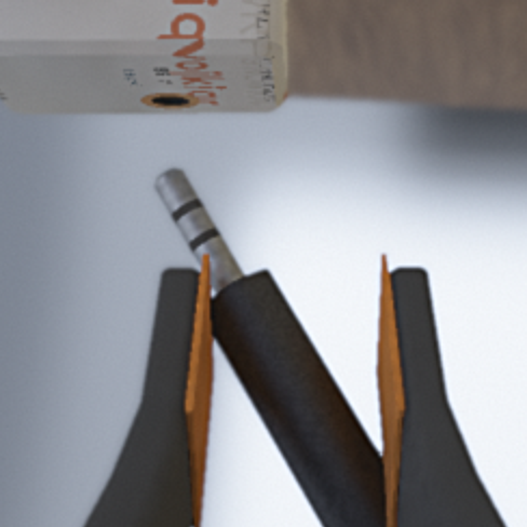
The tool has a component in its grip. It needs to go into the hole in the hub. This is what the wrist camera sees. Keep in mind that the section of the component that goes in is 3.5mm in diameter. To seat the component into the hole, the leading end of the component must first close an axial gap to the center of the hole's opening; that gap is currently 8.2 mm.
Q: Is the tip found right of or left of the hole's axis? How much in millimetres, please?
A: 0 mm
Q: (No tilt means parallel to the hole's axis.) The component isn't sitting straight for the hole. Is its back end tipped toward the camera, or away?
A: Toward
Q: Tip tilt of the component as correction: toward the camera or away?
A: As correction, the tip should be tilted 8.3° toward the camera.
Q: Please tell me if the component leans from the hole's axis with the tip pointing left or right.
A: Left
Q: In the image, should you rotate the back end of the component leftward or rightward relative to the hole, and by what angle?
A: Leftward, 30.7°
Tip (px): (166, 174)
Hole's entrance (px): (170, 100)
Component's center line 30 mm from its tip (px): (319, 435)
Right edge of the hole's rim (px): (189, 101)
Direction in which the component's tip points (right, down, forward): [-0.53, -0.79, 0.32]
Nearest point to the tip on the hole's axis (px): (167, 176)
